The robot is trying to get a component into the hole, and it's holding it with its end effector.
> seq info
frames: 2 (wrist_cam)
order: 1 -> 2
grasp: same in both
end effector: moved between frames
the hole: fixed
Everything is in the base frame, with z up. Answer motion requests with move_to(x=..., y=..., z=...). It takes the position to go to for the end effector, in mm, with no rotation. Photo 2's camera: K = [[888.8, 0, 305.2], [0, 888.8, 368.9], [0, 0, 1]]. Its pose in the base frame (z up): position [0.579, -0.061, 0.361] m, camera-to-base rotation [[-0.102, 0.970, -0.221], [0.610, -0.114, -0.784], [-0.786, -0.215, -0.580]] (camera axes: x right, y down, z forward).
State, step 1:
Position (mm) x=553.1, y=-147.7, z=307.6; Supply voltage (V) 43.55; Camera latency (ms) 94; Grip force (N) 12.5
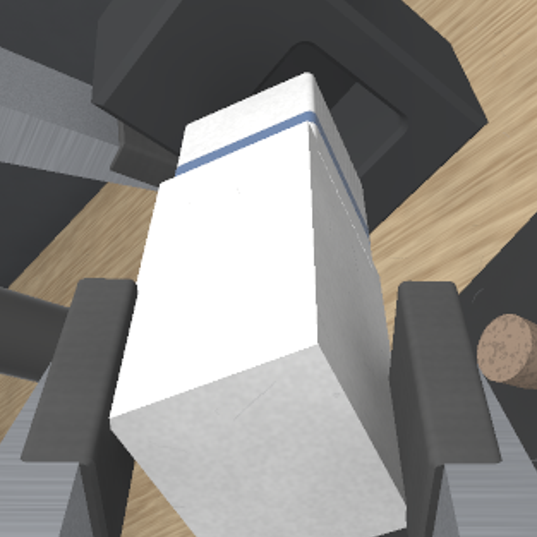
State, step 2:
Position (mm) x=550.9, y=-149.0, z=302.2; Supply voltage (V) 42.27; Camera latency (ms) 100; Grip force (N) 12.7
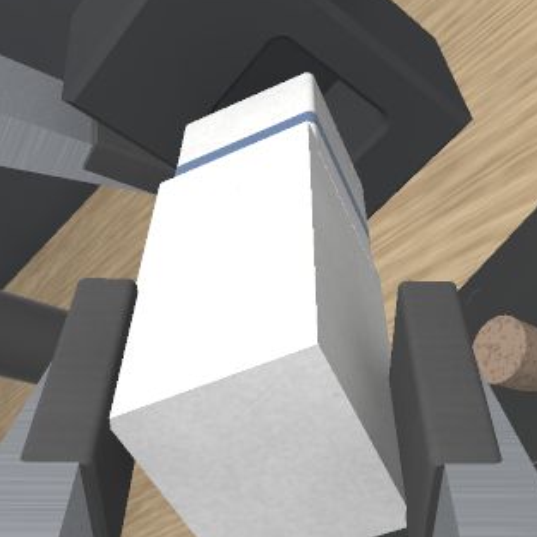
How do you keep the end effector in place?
move_to(x=550.9, y=-149.0, z=302.2)
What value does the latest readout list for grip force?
12.7 N
